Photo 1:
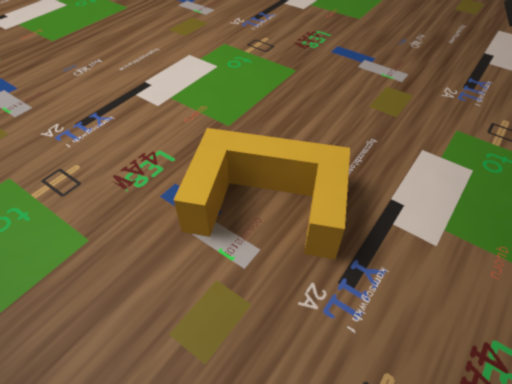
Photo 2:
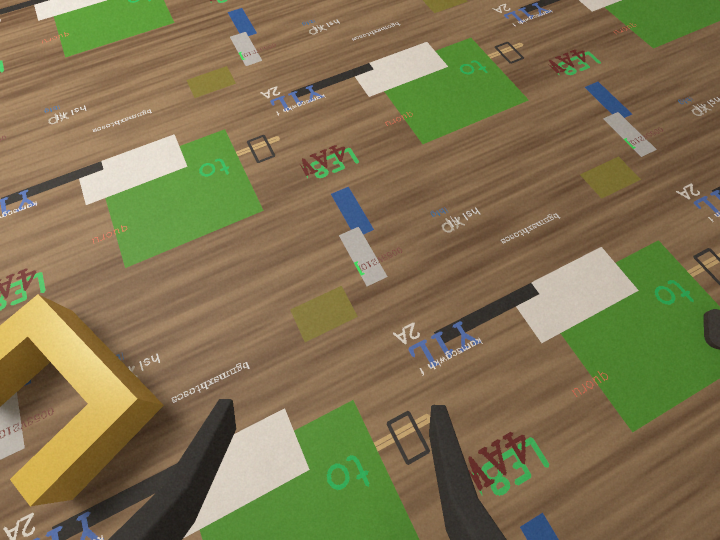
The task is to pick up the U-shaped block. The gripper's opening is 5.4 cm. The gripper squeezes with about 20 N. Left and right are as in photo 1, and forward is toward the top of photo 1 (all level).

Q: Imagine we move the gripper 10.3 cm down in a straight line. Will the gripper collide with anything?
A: Yes
